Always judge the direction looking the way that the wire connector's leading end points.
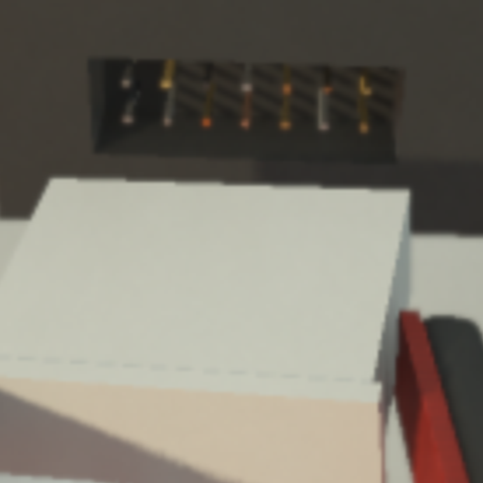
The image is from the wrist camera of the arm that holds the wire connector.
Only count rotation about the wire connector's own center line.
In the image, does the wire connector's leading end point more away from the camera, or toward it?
Away
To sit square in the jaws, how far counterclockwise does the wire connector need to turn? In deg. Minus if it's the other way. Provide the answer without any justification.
-7.4
